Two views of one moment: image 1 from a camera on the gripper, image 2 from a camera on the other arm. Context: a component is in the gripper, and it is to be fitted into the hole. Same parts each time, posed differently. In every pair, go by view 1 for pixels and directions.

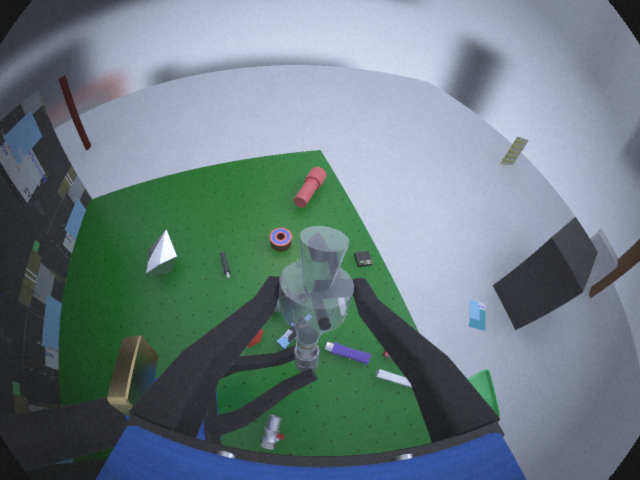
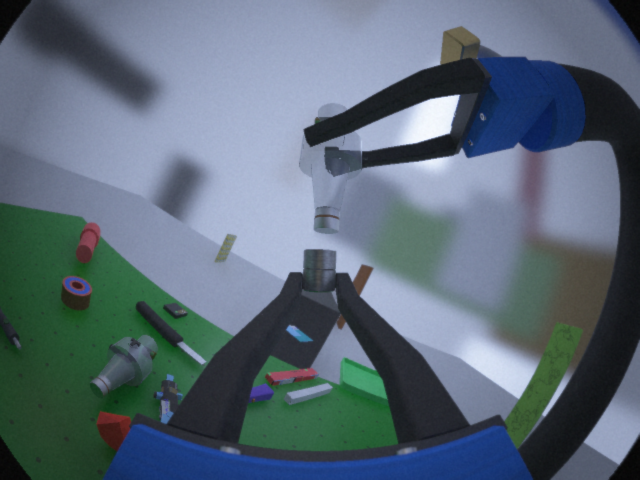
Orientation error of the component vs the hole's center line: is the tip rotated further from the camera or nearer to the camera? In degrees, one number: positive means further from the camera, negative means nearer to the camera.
0
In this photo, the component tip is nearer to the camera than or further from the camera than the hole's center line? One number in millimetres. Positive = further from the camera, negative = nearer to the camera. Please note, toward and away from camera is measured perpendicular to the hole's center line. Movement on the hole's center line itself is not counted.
-3.2
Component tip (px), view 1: (306, 345)
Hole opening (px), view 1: (306, 350)
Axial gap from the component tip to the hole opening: 11.5 mm

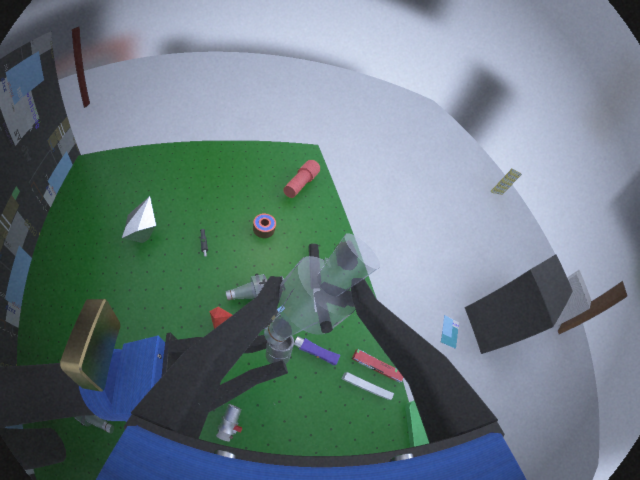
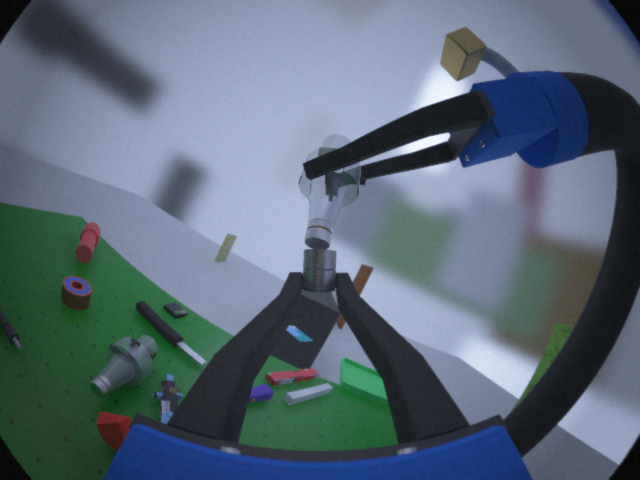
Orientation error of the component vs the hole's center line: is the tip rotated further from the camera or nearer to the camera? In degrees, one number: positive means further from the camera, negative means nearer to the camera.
0
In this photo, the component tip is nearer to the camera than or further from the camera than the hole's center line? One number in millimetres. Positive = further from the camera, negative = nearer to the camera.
0.2
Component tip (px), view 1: (273, 336)
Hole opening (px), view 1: (280, 340)
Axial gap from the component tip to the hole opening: 3.0 mm

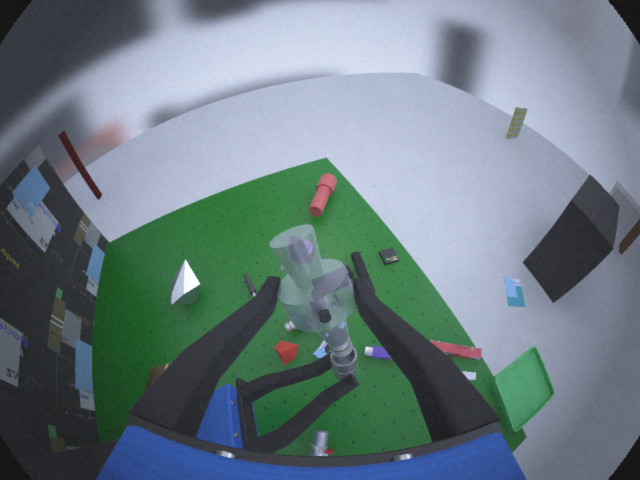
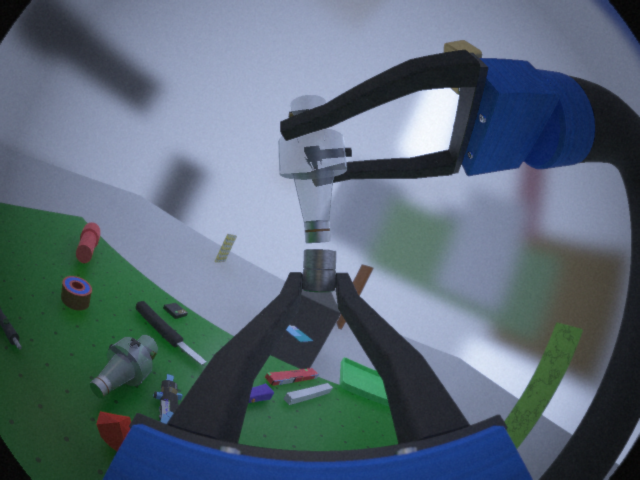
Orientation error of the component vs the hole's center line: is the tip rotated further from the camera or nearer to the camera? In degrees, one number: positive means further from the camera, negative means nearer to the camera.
-4
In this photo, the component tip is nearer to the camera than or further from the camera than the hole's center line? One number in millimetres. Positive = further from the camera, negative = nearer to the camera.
1.6
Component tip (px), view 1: (342, 349)
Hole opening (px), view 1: (343, 354)
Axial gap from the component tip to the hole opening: 4.8 mm

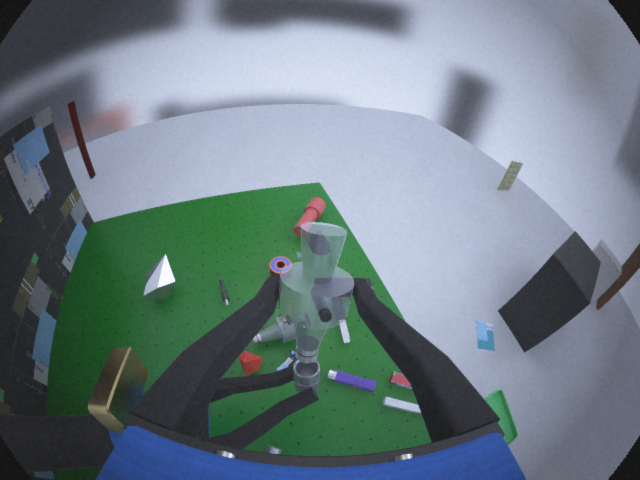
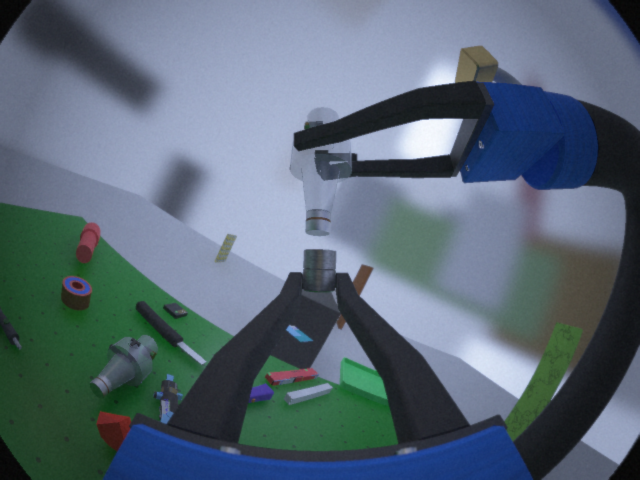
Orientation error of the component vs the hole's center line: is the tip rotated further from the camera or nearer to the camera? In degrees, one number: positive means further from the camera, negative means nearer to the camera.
-2
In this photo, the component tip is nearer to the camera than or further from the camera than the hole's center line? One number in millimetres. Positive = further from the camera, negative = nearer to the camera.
2.1
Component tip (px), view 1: (306, 355)
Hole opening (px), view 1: (306, 366)
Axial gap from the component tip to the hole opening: 10.2 mm

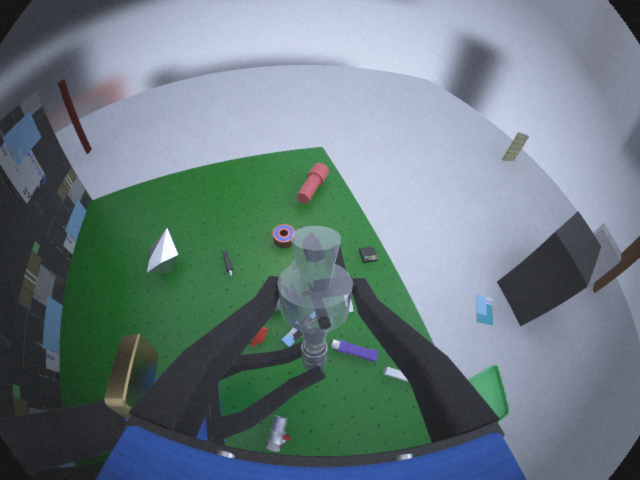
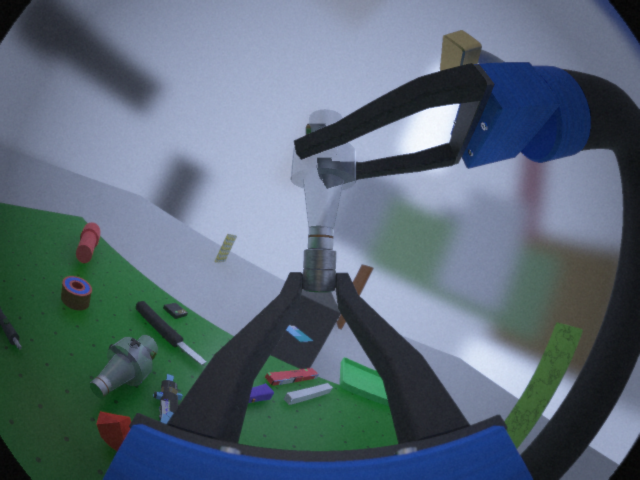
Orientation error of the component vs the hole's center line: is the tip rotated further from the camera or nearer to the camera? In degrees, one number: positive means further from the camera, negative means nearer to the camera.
0
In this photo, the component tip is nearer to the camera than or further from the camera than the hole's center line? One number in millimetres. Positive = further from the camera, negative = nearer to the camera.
0.0
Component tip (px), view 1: (314, 346)
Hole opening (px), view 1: (314, 346)
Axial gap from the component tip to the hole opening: 0.6 mm
